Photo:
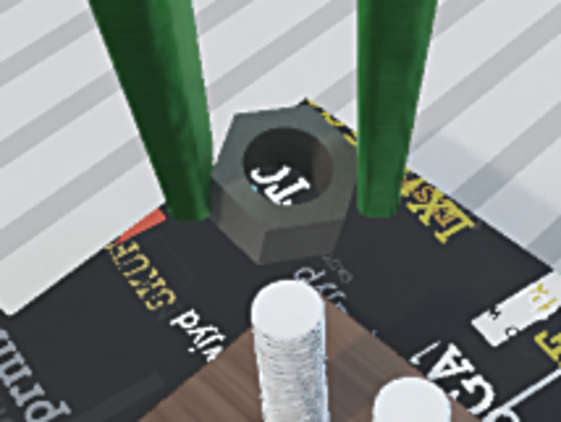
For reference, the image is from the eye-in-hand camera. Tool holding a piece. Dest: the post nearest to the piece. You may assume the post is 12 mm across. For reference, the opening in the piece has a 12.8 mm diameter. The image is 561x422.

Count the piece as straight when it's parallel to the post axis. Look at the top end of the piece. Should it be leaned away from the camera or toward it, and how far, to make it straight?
Away from the camera, 9.4 degrees
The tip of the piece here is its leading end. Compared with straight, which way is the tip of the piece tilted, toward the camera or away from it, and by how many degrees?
Away from the camera, 9.4°
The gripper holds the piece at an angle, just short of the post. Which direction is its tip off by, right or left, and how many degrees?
Left, 9.7 degrees
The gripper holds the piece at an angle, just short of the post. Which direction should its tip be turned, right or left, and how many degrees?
Right, 9.7 degrees
